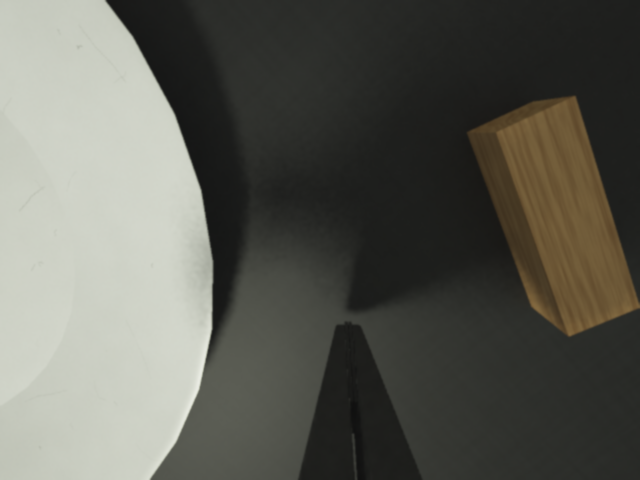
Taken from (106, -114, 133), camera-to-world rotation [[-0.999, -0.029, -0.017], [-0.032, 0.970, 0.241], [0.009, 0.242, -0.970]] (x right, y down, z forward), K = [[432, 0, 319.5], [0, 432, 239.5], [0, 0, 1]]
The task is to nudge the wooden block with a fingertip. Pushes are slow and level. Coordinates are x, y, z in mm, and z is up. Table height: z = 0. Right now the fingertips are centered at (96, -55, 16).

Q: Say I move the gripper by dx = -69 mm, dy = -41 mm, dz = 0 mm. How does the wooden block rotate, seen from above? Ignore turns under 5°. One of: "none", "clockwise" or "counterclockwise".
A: counterclockwise

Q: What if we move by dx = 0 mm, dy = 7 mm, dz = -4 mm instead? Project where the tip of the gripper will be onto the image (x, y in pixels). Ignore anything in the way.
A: (344, 354)

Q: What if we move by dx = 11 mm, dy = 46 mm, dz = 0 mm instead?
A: (307, 468)
